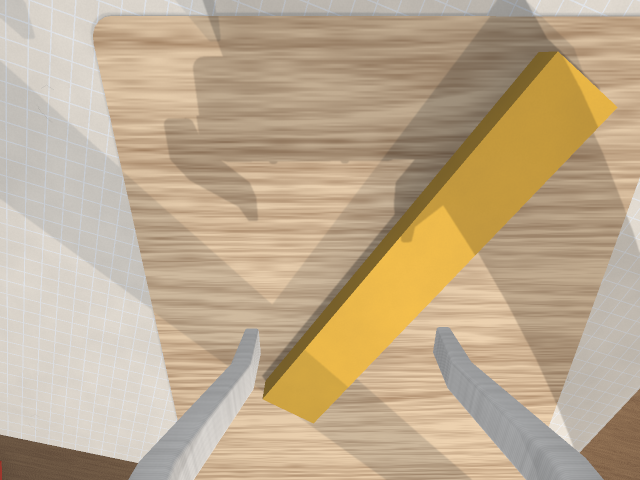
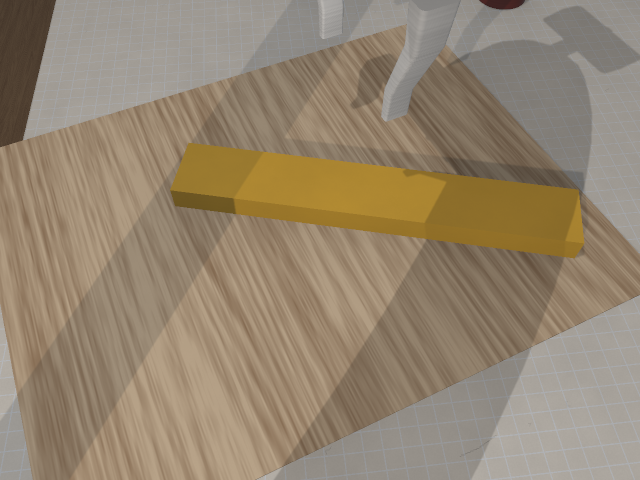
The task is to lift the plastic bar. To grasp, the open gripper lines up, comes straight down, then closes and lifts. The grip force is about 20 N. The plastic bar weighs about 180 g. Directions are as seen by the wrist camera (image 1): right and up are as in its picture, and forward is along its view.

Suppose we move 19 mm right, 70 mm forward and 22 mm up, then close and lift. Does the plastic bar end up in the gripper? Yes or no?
No

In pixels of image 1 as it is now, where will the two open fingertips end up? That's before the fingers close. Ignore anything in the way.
(308, 276) and (431, 275)

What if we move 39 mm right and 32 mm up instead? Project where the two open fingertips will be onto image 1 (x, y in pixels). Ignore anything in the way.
(348, 269) and (523, 267)

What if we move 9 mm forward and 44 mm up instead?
(262, 241) and (428, 240)

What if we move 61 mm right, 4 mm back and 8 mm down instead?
(402, 363) and (581, 362)

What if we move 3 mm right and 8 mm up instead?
(267, 322) and (442, 321)

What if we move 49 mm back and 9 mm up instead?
(234, 355) and (483, 353)

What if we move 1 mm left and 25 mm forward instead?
(265, 328) and (417, 327)

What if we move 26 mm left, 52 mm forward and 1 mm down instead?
(228, 320) and (361, 319)

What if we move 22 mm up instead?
(259, 292) and (434, 291)
